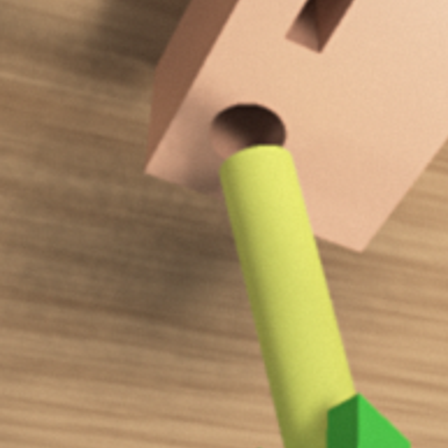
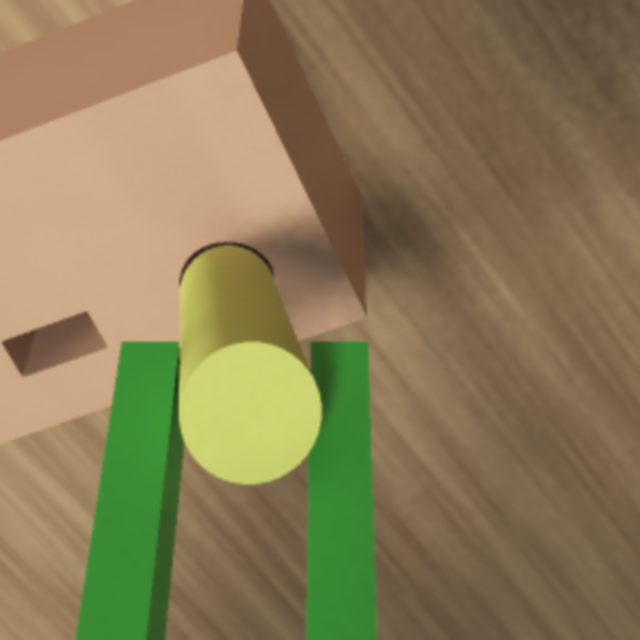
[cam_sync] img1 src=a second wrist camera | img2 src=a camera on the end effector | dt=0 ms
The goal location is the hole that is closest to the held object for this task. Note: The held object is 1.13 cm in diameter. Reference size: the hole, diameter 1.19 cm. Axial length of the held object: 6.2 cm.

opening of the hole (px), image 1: [247, 134]
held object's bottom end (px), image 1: [255, 165]
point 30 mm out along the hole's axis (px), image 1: [249, 269]
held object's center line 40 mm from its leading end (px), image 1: [319, 416]
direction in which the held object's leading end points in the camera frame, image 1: [-0.26, -0.88, 0.39]
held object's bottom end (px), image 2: [227, 292]
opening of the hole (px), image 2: [228, 282]
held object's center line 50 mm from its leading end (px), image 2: [244, 381]
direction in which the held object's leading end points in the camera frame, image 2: [-0.09, 0.00, 1.00]
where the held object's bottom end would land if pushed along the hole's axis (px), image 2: [230, 268]
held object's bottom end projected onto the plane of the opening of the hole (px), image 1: [255, 144]
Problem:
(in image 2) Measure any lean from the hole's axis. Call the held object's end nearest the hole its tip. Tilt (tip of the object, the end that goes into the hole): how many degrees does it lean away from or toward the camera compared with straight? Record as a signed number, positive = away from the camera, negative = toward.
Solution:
26°
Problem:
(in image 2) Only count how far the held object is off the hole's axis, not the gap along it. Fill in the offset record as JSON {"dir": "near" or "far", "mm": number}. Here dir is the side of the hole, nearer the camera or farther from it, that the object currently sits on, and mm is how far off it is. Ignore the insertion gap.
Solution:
{"dir": "near", "mm": 2.2}
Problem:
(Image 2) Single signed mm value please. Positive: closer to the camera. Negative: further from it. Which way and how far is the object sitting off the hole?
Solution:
2.2
